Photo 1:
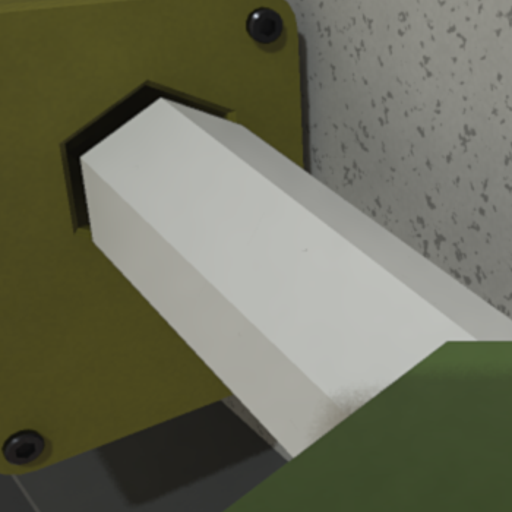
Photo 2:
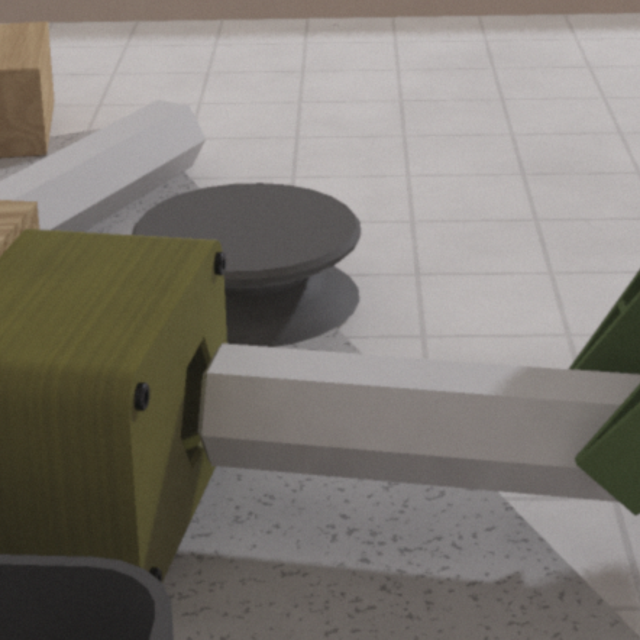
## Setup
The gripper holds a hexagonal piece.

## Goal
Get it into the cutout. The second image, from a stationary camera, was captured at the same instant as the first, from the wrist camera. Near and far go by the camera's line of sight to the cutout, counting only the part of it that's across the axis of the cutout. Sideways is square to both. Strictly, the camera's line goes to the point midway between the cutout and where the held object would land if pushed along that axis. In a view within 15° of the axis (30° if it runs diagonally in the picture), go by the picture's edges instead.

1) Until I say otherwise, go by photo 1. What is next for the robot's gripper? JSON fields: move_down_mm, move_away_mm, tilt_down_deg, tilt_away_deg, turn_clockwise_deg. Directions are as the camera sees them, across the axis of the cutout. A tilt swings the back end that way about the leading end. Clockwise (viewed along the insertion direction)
{"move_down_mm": 0.0, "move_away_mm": 0.0, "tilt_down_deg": 0, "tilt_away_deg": 0, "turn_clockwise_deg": 0}
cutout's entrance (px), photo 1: (157, 171)
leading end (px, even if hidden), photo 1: (166, 178)
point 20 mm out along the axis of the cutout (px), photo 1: (221, 226)
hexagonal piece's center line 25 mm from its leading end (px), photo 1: (249, 251)
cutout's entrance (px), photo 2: (198, 402)
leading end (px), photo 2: (211, 403)
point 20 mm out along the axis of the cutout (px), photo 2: (291, 410)
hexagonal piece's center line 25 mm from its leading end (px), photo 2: (328, 413)
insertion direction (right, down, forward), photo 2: [-0.98, -0.05, 0.19]
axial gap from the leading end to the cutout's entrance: 2.9 mm
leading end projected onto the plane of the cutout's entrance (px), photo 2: (198, 402)
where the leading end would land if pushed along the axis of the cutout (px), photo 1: (157, 171)
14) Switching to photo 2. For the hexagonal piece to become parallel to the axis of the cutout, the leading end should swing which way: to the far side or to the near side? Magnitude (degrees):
0 degrees
